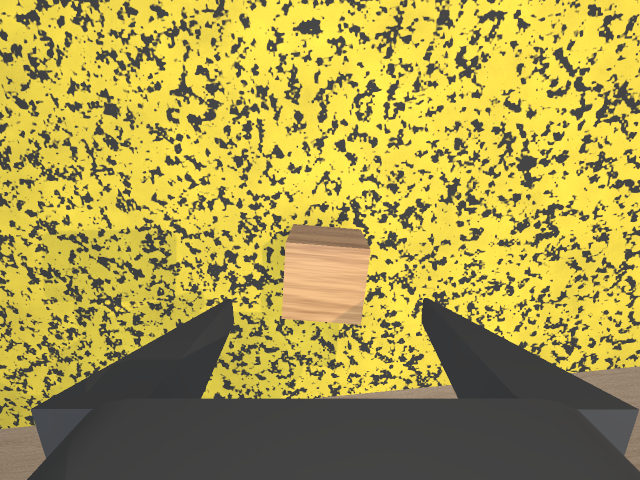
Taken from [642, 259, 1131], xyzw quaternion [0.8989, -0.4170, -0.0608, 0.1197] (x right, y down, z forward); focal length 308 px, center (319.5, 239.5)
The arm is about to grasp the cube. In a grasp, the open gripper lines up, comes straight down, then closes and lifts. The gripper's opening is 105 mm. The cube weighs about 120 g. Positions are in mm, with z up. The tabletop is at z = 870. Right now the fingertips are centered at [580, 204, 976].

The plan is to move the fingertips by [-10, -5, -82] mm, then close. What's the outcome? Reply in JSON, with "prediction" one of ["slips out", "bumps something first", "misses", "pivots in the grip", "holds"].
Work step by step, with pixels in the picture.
Open fingertips: [258, 273] and [386, 272]
Their height above the table: 25 mm
Way in: clear.
The fingers overlap it by 34 mm from their tips.
Width at the pads: 59 mm
Once gripped, the pads press on it about 5° from head-on.
Weight: about 120 g
Center of mass: [324, 270], 4 mm horizontally from the middle of where it's gripped
The pads can hold that.
Answer: {"prediction": "holds"}
